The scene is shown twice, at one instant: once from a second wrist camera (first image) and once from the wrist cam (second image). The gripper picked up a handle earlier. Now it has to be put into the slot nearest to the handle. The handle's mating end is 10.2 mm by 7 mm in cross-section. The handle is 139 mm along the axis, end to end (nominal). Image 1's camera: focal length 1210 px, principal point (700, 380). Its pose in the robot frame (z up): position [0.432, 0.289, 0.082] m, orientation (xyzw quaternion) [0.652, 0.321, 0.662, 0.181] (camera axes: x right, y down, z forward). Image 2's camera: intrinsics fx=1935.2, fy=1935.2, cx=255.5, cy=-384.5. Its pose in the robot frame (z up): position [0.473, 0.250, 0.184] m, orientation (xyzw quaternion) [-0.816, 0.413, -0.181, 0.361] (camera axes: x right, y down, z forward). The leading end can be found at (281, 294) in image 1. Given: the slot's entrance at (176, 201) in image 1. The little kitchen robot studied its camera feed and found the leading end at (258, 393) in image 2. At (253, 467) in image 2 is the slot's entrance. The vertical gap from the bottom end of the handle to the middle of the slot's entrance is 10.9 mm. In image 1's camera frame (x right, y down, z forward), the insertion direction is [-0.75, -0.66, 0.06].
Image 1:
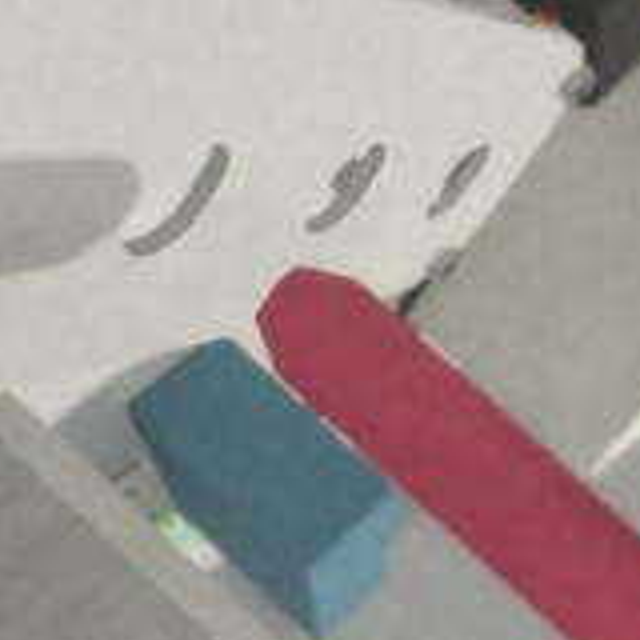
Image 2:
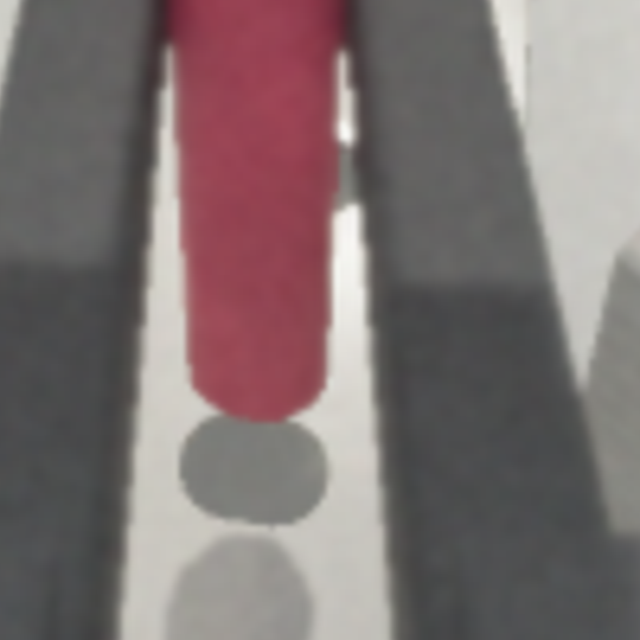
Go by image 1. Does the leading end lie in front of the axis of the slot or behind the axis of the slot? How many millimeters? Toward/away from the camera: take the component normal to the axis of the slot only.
Behind, 0.7 mm
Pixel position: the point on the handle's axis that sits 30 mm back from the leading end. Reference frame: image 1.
(565, 552)
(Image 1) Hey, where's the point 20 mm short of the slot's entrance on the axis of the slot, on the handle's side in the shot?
(364, 370)
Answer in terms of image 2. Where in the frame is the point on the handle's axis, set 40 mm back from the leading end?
(256, 74)
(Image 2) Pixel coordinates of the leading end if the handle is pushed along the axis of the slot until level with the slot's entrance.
(258, 459)
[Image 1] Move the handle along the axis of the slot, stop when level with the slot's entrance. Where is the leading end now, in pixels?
(180, 203)
